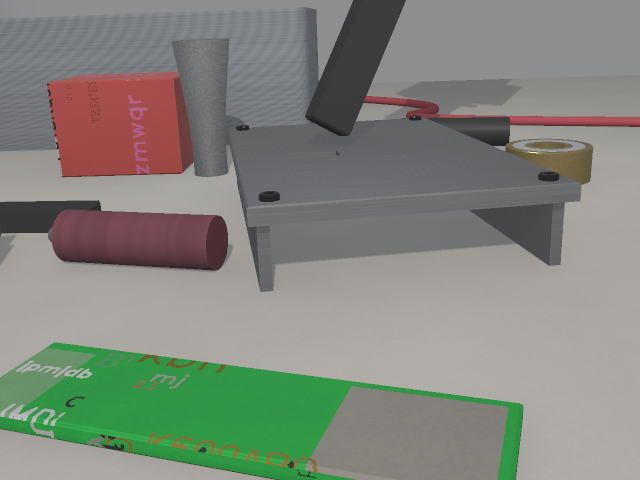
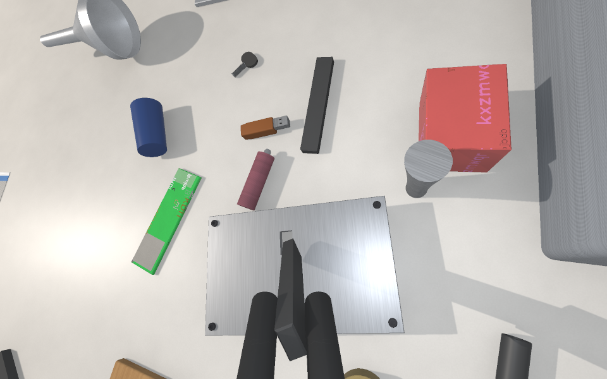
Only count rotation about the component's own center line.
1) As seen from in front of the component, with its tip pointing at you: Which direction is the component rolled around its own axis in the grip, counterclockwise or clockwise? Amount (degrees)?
clockwise, 24°
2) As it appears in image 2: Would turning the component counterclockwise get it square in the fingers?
no
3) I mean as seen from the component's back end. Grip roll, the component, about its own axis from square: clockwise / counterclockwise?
counterclockwise
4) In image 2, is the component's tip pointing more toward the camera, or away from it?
away
